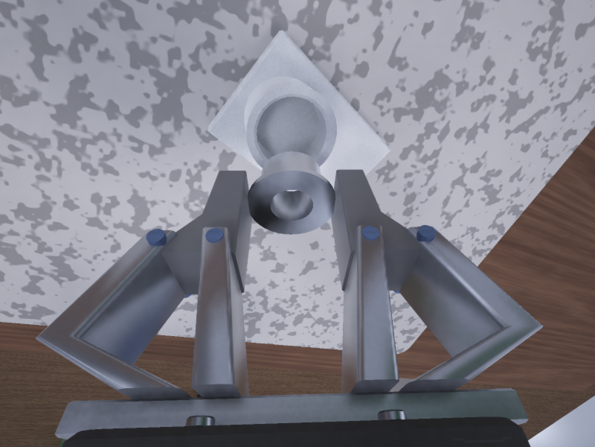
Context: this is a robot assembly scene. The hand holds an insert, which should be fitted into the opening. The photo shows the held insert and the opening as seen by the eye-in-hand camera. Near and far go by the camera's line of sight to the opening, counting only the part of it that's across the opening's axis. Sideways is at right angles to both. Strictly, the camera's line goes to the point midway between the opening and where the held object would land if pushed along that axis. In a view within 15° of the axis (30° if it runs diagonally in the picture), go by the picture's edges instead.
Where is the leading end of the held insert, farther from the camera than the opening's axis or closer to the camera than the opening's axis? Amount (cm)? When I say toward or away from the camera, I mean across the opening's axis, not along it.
1.05 cm farther
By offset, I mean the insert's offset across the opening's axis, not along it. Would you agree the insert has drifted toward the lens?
No
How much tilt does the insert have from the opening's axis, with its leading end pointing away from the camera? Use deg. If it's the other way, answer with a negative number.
-11
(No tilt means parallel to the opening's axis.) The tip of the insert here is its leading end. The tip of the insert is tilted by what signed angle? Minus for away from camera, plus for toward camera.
+11°
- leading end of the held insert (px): [291, 176]
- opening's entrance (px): [292, 135]
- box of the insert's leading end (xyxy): [261, 151, 320, 198]
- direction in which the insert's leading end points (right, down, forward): [-0.03, -0.74, 0.67]
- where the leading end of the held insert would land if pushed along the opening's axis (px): [286, 165]
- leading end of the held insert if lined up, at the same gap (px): [297, 144]
